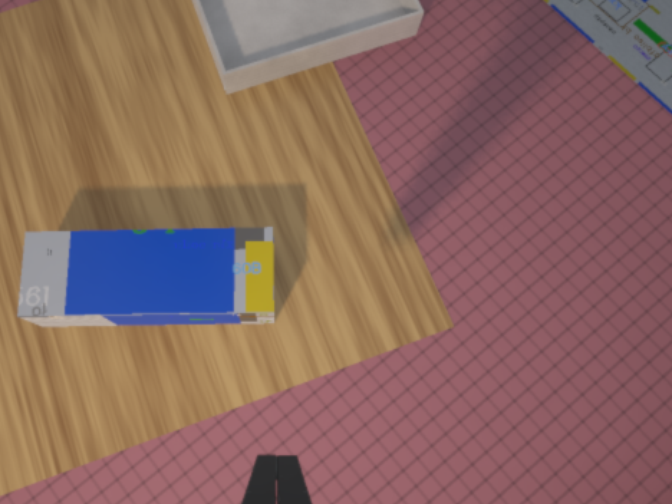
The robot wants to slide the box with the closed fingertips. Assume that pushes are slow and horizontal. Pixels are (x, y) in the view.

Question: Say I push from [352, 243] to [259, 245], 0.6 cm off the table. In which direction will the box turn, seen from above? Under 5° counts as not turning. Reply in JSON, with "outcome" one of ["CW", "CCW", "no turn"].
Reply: {"outcome": "no turn"}
